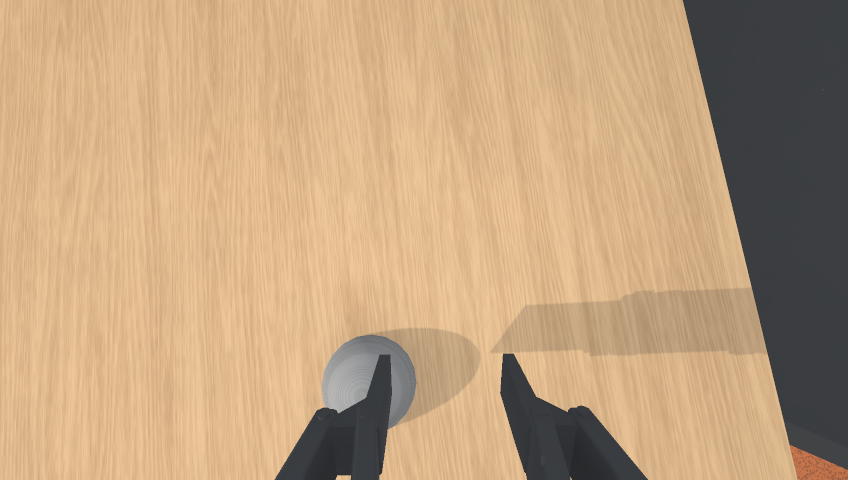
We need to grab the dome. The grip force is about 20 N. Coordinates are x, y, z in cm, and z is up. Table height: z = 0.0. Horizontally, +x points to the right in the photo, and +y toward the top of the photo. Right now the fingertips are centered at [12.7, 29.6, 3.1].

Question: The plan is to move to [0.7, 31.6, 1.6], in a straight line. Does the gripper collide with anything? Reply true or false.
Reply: true
